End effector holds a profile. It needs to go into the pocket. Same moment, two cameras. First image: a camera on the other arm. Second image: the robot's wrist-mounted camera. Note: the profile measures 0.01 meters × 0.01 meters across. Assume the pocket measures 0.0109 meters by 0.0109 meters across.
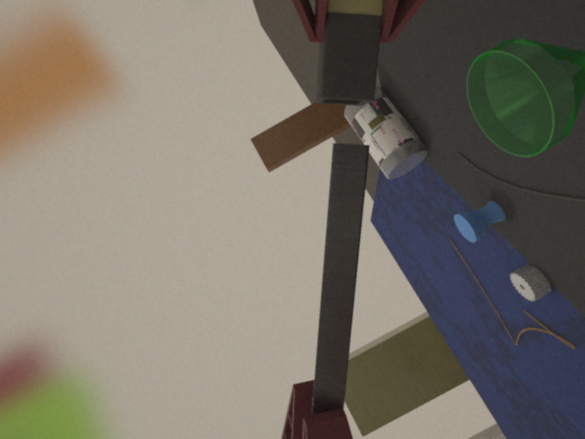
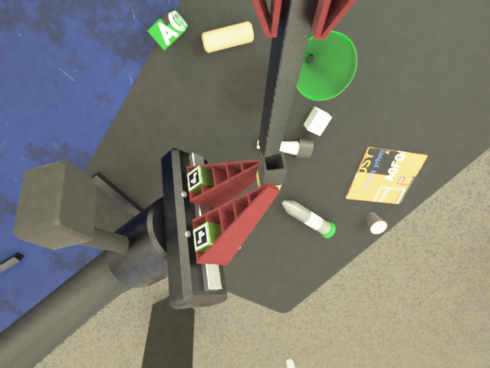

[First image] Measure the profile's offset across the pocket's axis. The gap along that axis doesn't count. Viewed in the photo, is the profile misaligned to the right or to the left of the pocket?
Right
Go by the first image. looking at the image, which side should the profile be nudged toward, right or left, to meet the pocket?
left
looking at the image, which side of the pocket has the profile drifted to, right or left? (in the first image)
right
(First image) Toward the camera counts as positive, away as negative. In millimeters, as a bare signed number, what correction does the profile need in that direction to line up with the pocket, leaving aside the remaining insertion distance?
-4.1
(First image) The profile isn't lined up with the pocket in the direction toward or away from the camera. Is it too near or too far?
Too near
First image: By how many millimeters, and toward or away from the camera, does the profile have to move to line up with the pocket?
4.1 mm away from the camera.
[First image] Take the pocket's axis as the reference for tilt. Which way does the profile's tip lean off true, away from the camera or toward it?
Away
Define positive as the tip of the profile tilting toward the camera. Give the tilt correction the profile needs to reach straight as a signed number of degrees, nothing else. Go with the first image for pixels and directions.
2
